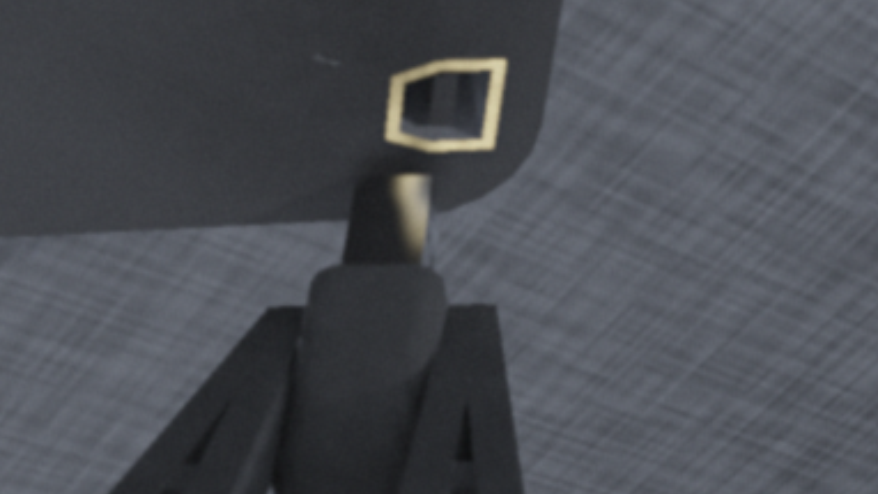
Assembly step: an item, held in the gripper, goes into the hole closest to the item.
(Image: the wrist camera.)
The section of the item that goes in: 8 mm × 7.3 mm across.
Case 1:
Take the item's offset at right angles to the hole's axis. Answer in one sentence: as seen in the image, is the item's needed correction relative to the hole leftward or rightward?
Its needed correction is rightward.

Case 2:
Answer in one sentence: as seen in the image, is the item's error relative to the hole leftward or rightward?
Its error is leftward.

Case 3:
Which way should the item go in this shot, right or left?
It should go right.

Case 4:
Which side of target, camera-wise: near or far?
Far.

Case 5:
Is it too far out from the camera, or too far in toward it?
Too far out from the camera, 9.5 mm.

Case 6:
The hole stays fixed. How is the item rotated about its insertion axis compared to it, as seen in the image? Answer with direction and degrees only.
counterclockwise 10 degrees

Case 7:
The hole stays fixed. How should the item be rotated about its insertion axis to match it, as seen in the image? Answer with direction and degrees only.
clockwise 10 degrees

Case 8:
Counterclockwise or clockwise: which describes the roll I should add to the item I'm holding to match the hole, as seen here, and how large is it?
Clockwise, 10°.

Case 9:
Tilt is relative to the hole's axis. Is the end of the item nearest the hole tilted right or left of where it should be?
right

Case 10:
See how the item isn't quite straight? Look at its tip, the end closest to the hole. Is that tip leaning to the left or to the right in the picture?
Right
